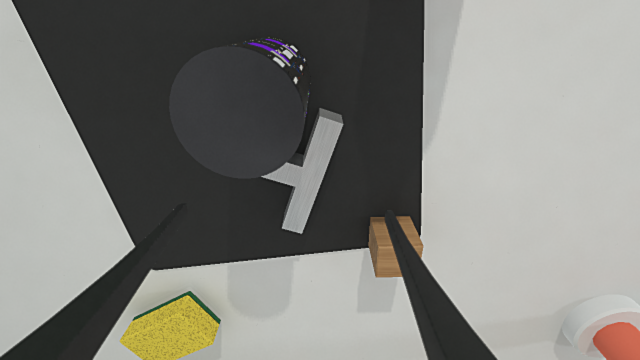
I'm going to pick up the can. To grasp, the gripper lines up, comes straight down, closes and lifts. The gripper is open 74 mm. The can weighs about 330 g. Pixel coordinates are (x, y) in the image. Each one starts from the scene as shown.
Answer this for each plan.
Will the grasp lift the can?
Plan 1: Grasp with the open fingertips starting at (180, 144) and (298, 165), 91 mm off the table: No.
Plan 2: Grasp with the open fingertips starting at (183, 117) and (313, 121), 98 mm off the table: Yes.
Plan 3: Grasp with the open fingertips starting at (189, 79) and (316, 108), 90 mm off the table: Yes.
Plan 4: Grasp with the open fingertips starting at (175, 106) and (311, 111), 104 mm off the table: Yes.
